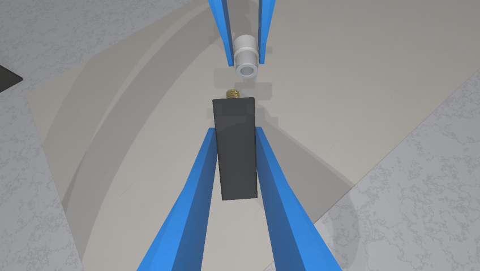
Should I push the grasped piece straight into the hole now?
No. Swing the grasped piece's tail end 2 degrees to the left and 3 degrees toward the viewer, pivoting on its tip. Move the grasped piece 11.6 mm to the right and 4.7 mm away from the viewer. Then guide it straight in.
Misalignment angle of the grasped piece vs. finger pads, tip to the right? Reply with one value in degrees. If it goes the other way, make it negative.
-2
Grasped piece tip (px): (232, 92)
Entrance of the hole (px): (247, 71)
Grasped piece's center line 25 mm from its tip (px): (234, 123)
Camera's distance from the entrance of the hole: 16.0 cm
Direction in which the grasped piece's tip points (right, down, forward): [-0.07, -0.95, 0.32]
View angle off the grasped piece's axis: 58 degrees
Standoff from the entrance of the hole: 22.6 mm
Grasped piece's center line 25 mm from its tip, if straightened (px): (233, 122)
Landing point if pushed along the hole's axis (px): (232, 68)
